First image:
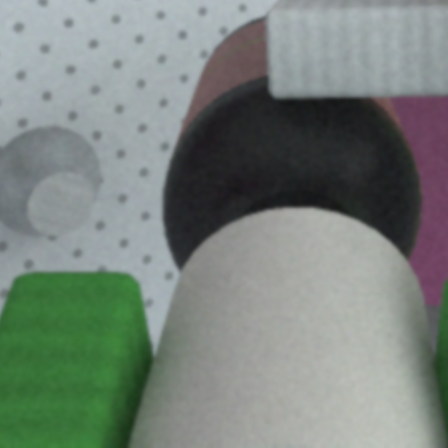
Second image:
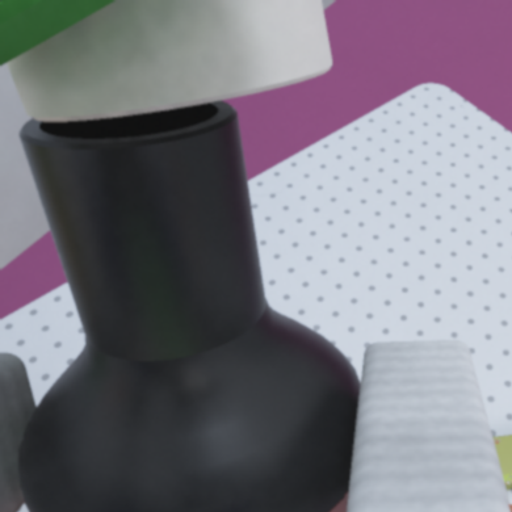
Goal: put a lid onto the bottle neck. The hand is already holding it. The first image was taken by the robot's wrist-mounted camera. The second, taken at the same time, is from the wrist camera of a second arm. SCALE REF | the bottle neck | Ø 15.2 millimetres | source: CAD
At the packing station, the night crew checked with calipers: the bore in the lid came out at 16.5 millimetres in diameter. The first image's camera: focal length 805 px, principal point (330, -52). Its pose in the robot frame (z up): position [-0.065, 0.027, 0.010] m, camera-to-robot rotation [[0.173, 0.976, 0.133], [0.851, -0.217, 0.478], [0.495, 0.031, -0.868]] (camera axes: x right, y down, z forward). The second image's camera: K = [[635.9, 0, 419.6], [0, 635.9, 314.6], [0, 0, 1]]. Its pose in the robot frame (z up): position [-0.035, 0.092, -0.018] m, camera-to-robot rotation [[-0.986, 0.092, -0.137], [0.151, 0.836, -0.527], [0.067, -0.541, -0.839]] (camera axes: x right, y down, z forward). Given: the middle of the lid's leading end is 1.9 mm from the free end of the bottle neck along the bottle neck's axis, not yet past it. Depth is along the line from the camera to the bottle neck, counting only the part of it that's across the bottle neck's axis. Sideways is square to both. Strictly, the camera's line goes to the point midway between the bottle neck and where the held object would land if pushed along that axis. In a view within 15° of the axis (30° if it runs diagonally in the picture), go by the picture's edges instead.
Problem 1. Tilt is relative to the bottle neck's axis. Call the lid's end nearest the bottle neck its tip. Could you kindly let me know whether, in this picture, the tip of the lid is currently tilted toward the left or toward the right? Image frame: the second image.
The tip is tilted toward the right.
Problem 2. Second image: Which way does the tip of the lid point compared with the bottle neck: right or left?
Right
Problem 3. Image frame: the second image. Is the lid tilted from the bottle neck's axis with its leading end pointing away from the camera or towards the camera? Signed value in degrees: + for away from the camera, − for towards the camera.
-5.8
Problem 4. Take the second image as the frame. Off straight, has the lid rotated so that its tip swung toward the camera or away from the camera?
Toward the camera
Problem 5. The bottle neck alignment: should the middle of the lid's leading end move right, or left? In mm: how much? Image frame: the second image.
4.3 mm left
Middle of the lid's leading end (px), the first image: (298, 318)
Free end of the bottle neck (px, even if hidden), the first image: (298, 355)
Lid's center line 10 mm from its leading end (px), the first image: (292, 413)
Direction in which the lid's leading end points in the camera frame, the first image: [0.00, -0.24, 0.97]
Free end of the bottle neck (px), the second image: (132, 116)
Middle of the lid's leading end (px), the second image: (189, 89)
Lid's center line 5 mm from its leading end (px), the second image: (168, 14)
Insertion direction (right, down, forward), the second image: [0.01, 0.86, 0.51]
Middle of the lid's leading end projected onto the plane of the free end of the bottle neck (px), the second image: (194, 115)
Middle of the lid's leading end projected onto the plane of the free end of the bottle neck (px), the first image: (297, 306)
